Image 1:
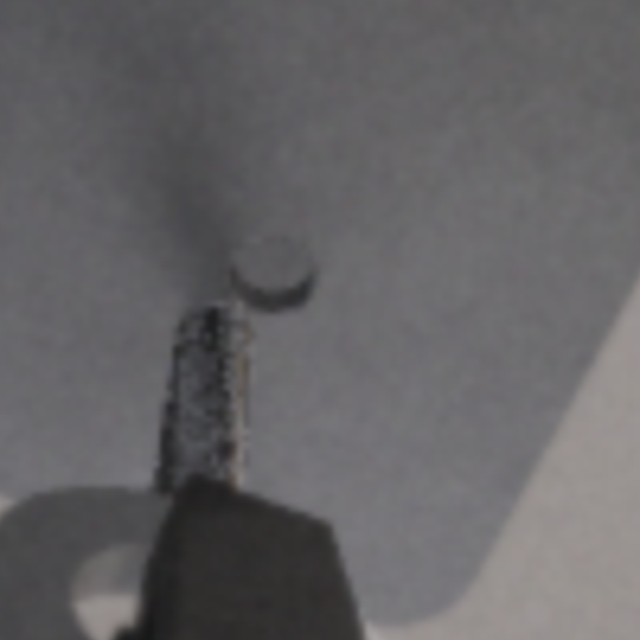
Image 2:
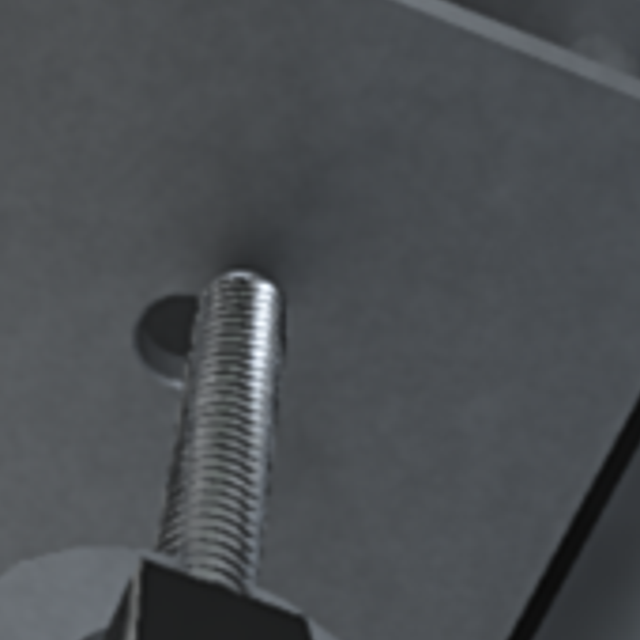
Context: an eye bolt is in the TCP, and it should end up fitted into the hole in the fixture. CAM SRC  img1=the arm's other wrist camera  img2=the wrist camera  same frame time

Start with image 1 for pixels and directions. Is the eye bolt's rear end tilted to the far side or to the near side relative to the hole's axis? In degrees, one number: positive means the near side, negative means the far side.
+4
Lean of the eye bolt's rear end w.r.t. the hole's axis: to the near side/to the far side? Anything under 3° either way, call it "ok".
near side
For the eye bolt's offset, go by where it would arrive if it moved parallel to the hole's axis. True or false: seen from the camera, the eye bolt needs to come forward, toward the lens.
True
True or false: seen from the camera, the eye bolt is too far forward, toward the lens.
False
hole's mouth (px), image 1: (270, 276)
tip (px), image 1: (215, 333)
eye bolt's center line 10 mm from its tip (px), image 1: (207, 407)
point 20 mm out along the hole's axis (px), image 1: (250, 451)
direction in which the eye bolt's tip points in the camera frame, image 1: [-0.01, -0.33, 0.94]
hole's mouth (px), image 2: (184, 341)
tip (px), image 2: (244, 309)
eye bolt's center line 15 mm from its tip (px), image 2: (219, 475)
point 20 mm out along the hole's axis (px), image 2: (152, 544)
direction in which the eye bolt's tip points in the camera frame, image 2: [0.05, -0.46, 0.89]
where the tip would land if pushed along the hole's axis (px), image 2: (245, 292)
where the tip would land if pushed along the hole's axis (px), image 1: (218, 317)
